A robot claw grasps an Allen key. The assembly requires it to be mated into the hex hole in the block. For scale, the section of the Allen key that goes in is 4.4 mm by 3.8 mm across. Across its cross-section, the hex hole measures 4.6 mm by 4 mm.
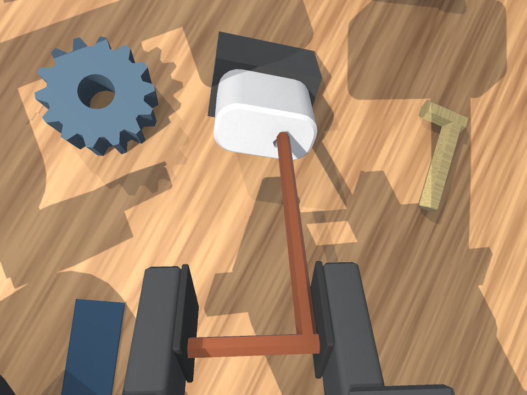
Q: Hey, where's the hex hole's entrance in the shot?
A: [279, 143]
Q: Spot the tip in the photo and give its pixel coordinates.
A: [282, 136]
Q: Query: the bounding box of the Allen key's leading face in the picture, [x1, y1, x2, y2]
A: [276, 131, 289, 140]
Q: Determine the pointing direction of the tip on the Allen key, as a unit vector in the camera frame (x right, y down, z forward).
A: [-0.04, -0.72, 0.69]
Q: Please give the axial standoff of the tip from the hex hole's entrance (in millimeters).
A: 1.4
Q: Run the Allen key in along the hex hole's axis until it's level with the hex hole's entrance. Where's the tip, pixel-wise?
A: [282, 133]
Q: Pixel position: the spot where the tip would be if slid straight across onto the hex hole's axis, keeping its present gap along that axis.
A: [279, 145]
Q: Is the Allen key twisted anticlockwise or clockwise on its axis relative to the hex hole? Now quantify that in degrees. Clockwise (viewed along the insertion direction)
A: 12° anticlockwise
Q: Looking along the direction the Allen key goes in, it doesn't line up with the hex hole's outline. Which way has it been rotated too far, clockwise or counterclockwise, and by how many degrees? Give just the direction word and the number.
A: counterclockwise 12
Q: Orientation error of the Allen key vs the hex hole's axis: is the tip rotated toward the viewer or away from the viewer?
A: Toward
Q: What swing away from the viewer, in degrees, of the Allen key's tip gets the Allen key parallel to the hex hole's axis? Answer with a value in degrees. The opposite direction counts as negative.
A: 2
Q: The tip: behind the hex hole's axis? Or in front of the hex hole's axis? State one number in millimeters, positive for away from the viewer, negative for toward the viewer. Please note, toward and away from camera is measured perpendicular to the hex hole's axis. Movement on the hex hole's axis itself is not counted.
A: -3.7
